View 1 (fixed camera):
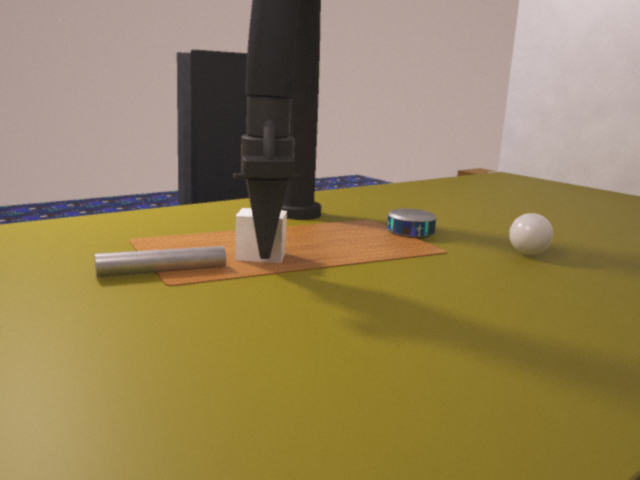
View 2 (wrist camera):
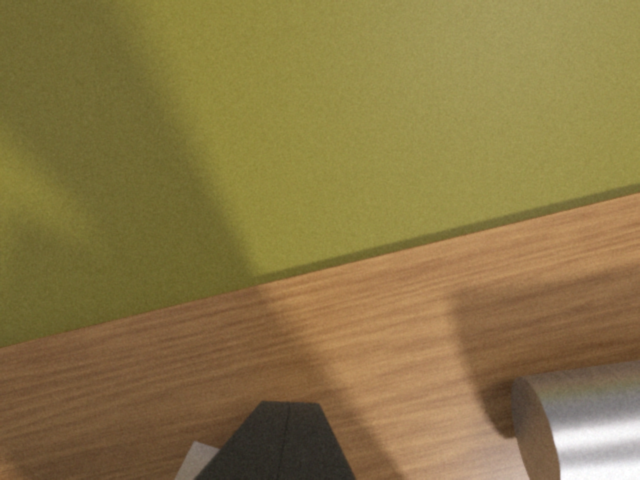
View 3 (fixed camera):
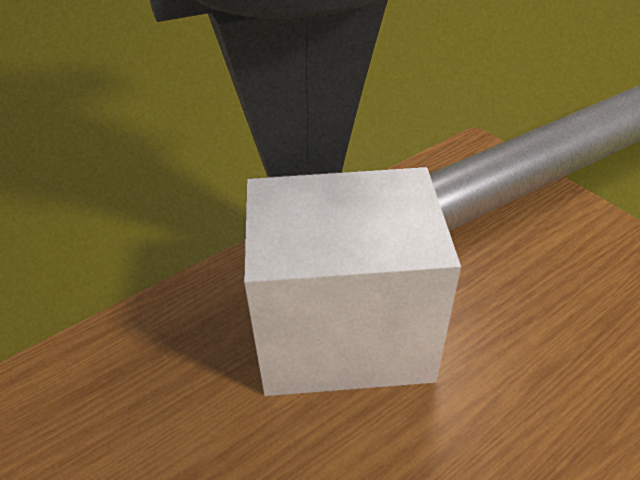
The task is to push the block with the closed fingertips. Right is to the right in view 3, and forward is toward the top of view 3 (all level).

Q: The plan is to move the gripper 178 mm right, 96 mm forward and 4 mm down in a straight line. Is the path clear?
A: No
